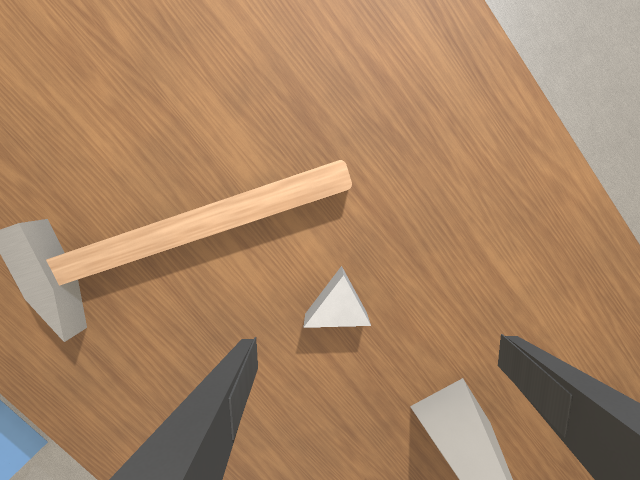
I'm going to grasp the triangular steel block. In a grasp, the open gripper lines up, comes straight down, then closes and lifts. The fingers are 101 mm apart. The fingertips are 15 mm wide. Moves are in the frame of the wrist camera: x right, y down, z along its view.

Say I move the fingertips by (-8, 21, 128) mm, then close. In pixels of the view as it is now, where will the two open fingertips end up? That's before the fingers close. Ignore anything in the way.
(278, 322) and (400, 320)

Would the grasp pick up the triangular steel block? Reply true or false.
true

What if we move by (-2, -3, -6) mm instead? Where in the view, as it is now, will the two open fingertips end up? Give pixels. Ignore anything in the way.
(249, 350) and (502, 347)

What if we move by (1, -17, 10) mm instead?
(264, 307) and (489, 304)

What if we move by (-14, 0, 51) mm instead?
(251, 321) and (424, 319)

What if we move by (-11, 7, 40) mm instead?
(251, 338) and (436, 336)

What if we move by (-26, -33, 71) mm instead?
(239, 262) and (396, 260)

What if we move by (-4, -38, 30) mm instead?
(260, 257) and (457, 254)

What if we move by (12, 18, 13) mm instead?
(288, 381) and (508, 379)
